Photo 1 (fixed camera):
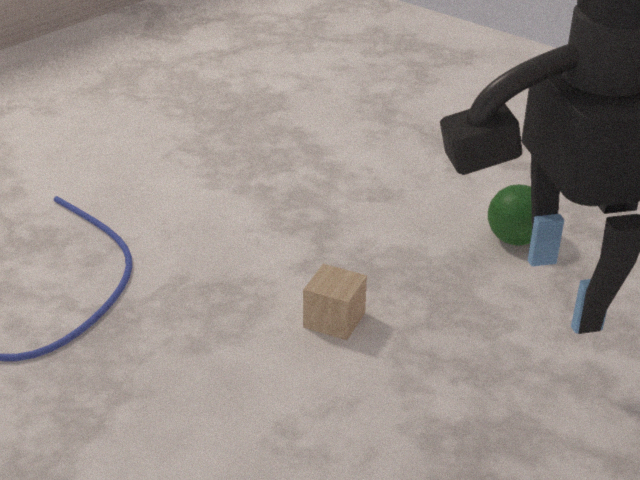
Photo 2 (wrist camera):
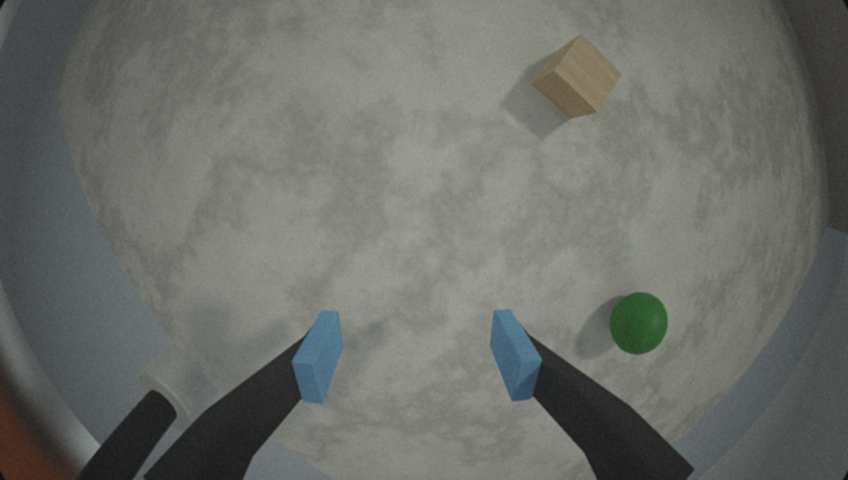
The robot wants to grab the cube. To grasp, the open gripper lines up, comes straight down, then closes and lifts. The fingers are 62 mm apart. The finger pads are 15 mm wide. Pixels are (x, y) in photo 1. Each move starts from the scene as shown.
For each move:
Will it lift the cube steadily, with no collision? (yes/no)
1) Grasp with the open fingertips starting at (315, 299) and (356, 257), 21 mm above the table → no
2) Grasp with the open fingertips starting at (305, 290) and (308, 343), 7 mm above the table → no
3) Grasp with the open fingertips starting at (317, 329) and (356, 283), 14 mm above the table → yes
